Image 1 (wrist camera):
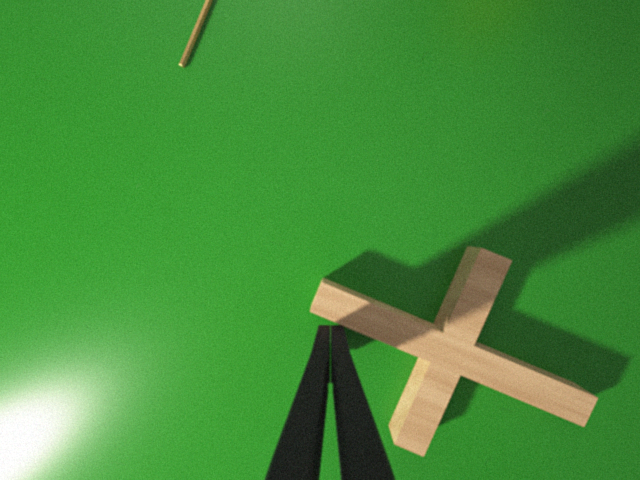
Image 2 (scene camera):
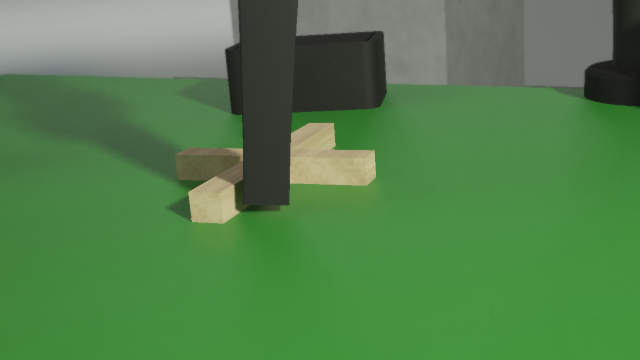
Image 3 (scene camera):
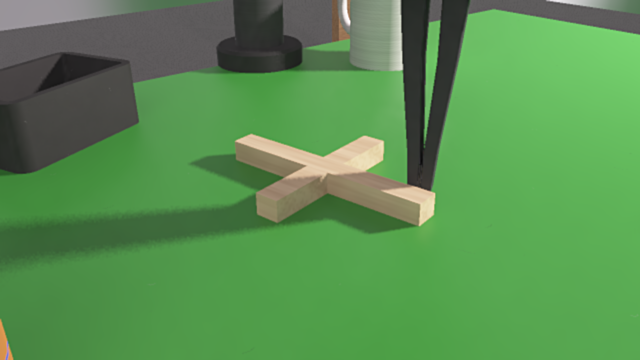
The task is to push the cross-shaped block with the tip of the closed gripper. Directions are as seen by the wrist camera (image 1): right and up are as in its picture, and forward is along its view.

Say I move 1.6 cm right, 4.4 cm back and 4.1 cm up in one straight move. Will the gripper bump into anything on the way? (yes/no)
yes

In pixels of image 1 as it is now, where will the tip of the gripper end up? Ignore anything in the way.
(377, 275)
